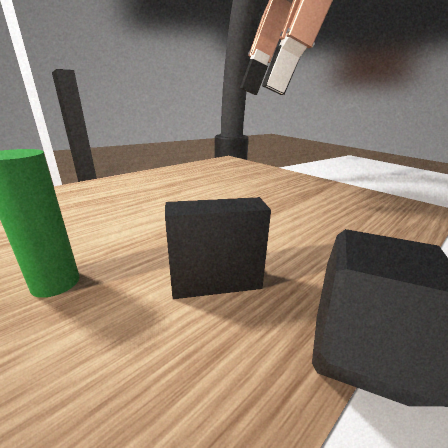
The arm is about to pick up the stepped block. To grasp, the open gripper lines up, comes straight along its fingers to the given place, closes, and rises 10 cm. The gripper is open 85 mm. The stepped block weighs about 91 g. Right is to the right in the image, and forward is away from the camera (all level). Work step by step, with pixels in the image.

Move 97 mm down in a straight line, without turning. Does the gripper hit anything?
Path of the gripper's tip: (258, 91) to (253, 172)
Height above the table: 118 mm to 22 mm
Nothing is in the way.
Answer: No
